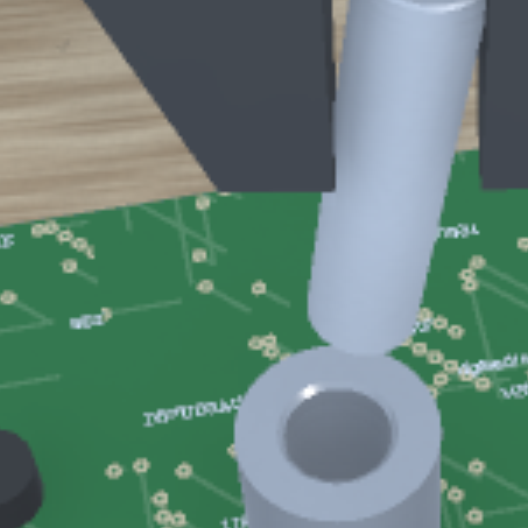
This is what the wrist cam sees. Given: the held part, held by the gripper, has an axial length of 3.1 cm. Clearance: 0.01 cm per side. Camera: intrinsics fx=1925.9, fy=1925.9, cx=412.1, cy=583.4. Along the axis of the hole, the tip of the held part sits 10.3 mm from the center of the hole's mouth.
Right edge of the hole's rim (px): [391, 428]
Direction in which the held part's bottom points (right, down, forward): [-0.13, 0.46, 0.88]
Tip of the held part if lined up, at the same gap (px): [331, 346]
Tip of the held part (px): [362, 308]
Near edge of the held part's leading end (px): [365, 355]
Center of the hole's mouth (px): [337, 431]

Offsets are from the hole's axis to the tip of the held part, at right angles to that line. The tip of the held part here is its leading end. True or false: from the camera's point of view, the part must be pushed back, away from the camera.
False

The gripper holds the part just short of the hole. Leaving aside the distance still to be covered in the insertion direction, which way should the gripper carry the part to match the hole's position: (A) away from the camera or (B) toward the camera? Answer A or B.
B
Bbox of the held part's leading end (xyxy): [307, 263, 417, 355]

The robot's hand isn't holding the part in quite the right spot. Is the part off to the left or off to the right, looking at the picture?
It's off to the right.

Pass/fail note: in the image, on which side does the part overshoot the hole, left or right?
Right

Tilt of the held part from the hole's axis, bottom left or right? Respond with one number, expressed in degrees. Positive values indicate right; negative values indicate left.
-7.7
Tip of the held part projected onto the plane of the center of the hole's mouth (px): [366, 395]
